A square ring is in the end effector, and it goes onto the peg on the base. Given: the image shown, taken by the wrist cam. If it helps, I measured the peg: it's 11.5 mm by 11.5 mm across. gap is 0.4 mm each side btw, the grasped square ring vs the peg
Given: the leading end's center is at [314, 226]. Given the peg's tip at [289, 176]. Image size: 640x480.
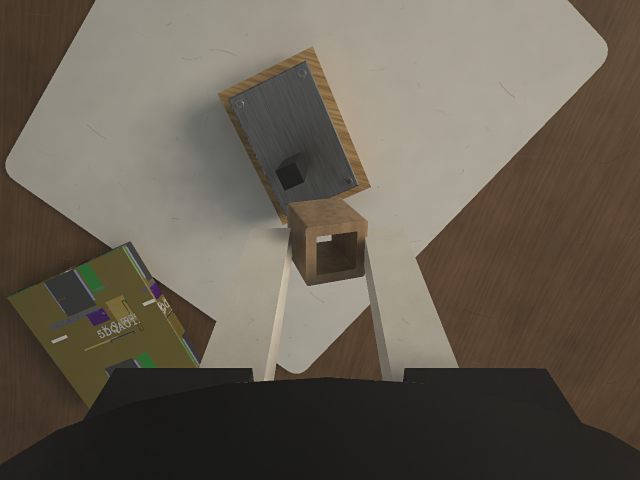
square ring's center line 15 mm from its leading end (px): [329, 244]
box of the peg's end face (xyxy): [275, 162, 304, 190]
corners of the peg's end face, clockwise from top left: [275, 171], [295, 162], [304, 182], [284, 190]
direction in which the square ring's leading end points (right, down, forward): [-0.32, -0.40, 0.86]
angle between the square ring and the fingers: 20 degrees
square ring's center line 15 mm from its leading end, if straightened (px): [313, 240]
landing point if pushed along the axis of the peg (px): [318, 182]
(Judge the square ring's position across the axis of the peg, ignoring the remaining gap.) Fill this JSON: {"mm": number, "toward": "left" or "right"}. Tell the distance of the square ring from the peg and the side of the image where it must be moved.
{"mm": 15, "toward": "left"}
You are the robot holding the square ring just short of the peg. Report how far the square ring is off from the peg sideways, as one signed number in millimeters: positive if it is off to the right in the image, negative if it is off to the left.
+15 mm
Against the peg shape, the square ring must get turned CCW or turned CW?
CCW
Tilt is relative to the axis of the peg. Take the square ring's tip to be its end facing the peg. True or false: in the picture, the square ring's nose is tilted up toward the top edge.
True
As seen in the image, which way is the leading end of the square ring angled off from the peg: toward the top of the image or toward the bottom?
top
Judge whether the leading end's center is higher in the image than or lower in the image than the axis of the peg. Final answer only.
lower
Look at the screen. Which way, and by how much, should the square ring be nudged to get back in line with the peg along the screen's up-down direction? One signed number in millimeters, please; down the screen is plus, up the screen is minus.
-3 mm
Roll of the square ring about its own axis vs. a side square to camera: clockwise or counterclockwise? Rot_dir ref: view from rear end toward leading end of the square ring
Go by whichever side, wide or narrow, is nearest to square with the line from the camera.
clockwise
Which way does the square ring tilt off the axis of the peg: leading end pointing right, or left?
left
